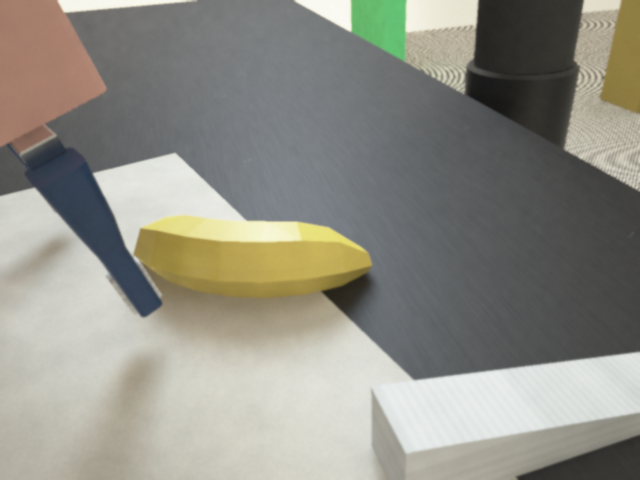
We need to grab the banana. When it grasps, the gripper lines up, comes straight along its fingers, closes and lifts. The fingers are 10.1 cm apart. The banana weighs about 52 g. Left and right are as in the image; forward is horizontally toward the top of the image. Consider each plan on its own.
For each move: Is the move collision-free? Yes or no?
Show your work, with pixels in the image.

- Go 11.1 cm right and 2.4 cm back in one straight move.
Path of the gripper's tip: (99, 246) to (349, 265)
Height above the table: 1.3 cm to 1.3 cm
Nothing is in the way.
Answer: Yes

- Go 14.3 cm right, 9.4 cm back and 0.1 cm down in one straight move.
Path of the gripper's tip: (99, 246) to (470, 398)
Height above the table: 1.3 cm to 1.2 cm
After 5.7 cm, a finger hits the banana at (140, 234).
Answer: No

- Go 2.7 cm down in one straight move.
Path of the gripper's tip: (99, 246) to (114, 295)
Height above the table: 1.3 cm to -1.4 cm
After 1.3 cm, a finger hits the table at (63, 234).
Answer: No
